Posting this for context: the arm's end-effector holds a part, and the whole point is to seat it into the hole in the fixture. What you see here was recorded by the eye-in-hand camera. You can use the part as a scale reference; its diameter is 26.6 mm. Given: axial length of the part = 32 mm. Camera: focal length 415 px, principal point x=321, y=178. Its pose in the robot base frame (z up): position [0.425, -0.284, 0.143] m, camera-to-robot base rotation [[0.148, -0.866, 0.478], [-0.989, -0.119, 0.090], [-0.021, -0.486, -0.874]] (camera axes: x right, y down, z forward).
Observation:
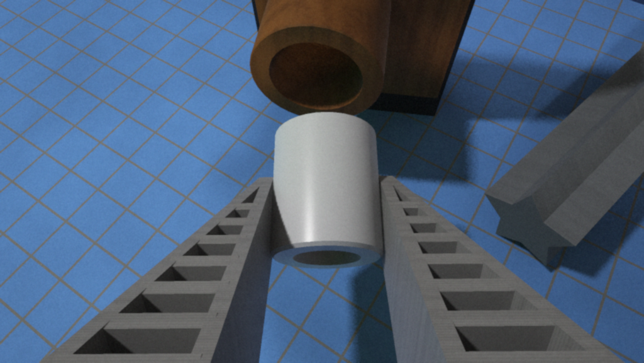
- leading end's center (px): x=325, y=139
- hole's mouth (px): x=315, y=79
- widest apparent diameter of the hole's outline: 95 px
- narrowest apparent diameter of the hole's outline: 65 px
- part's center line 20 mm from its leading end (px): x=326, y=210
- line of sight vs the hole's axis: 49°
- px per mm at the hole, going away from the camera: 2.4
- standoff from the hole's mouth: 18.8 mm
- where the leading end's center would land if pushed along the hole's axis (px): x=334, y=85

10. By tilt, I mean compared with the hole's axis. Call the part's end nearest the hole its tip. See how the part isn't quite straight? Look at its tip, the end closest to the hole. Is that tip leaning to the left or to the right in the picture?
Left

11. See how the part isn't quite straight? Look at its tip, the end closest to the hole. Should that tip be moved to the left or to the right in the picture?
Right

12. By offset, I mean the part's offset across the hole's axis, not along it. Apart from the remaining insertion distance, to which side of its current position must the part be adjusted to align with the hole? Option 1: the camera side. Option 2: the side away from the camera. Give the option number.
1

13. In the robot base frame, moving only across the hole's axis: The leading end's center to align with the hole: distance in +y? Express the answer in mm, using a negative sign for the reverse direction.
5.5

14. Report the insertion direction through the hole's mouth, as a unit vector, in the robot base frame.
[1.00, 0.00, 0.00]

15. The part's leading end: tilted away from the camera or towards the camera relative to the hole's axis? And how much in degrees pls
5° towards

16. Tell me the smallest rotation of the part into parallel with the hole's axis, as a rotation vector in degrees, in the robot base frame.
[0, 6, -9]

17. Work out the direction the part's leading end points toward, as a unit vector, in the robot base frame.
[0.98, 0.15, 0.10]
